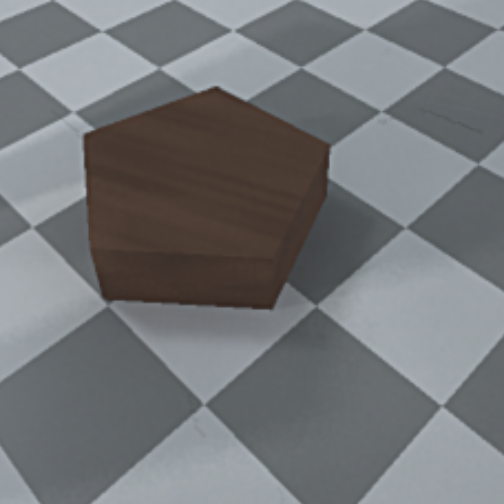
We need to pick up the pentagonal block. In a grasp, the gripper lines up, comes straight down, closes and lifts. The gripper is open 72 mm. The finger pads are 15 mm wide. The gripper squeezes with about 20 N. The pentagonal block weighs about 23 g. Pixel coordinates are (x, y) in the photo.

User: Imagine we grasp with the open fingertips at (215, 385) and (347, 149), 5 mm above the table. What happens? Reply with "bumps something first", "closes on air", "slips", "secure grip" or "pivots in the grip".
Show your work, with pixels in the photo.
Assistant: Way in: clear.
The fingers overlap it by 12 mm from their tips.
Width at the pads: 40 mm
Once gripped, the pads press on it about 20° from head-on.
Weight: about 23 g
Center of mass: (201, 193), 23 mm horizontally from the middle of where it's gripped
The pads can hold that.
Answer: secure grip
